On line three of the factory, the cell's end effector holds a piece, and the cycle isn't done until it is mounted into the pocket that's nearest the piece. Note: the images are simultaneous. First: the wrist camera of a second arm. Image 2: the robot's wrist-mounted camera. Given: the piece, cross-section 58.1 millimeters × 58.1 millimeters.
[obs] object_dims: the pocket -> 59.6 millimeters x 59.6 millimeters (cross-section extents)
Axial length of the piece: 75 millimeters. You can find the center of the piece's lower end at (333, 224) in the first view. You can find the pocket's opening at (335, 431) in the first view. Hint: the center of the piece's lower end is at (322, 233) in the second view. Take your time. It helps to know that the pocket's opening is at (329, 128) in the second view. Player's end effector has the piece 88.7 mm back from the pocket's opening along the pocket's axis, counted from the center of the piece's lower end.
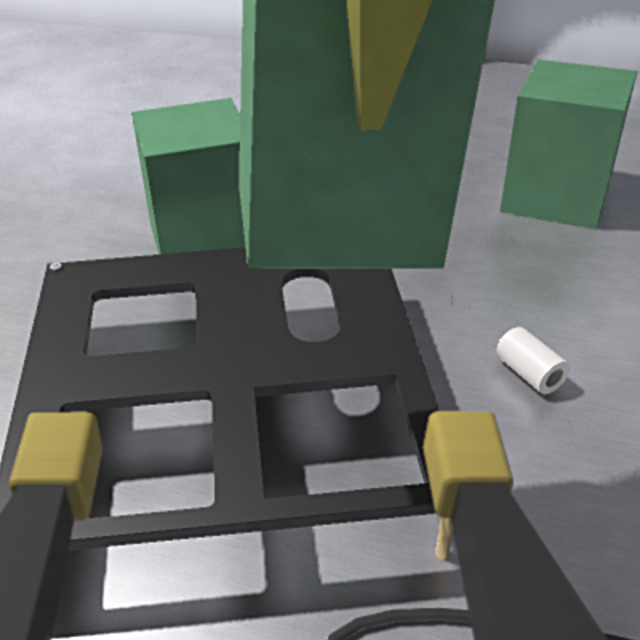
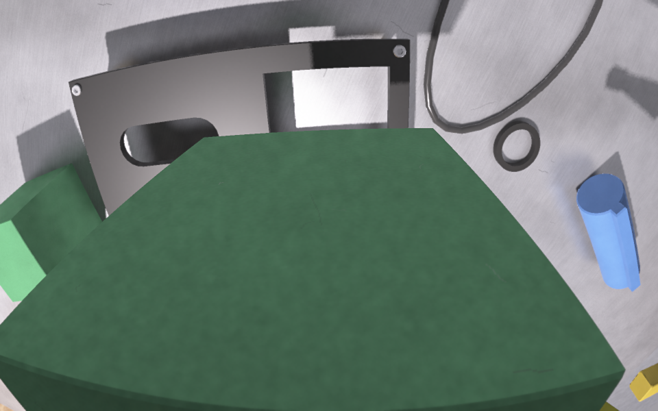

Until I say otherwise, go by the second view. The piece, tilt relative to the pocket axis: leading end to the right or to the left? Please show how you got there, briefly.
Leading end at (322, 233)
50 mm back along its center line: (306, 381)
If it were straight, that would be at (331, 396)
The difference has a component of 21.8 px to the left
At about 5.85 px/mm, that's 21.8 / 5.85 = 3.7 mm
Its back end leans asin(3.7 / 50) = 4° that way, so its leading end points to the right
Answer: Right
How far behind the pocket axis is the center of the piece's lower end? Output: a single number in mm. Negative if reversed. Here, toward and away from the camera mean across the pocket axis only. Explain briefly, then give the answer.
The second view: leading end at (322, 233), pocket at (329, 128)
The first view: leading end at (333, 224), pocket at (335, 431)
Let g be the gap along the axis, d the offset away from the second view's camera, and s the offset to the right in the second view
s ≈ -6.4 mm
In the second view it looks 28.0 mm out along the axis: 0.33 g + 0.94 d + 0.05 s = 28.0
In the first view it looks 66.4 mm out along the axis: 0.7 g - 0.13 d - 0.71 s = 66.4
Solving: g = 88.2 mm, d = -0.8 mm
Answer: -0.8
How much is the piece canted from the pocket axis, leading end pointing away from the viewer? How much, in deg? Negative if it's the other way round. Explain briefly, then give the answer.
If it were straight, the piece would be seen about 35° from end-on
It's seen about 30° from end-on
Its back end leans 35 - 30 = 5° toward the viewer, so its leading end points away from the viewer
Answer: 5
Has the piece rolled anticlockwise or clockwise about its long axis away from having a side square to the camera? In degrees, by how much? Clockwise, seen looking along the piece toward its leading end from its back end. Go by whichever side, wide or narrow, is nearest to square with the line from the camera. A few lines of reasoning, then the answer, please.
Across its leading end, its midline runs from (221, 235) to (426, 230)
Square to the camera, that would run from (220, 222) to (424, 243)
So it's rolled about 8° anticlockwise
Answer: Anticlockwise, 8°
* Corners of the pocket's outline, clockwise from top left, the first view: (253, 387), (396, 374), (428, 482), (264, 498)
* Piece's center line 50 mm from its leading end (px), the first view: (348, 65)
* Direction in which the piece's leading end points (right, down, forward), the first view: [-0.06, 0.81, 0.59]
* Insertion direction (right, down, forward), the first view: [0.04, 0.75, 0.66]
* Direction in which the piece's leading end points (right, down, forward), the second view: [0.04, -0.43, 0.90]
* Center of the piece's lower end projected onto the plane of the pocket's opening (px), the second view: (316, 128)
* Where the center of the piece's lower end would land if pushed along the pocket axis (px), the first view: (333, 419)
